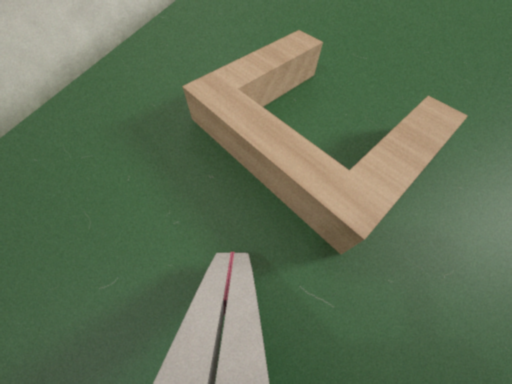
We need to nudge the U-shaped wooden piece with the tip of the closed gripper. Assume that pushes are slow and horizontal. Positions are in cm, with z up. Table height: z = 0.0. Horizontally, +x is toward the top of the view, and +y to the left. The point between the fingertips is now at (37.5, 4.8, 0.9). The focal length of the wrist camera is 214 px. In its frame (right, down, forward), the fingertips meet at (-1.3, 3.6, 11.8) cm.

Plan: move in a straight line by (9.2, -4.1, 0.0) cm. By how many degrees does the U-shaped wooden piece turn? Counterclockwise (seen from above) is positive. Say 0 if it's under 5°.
0
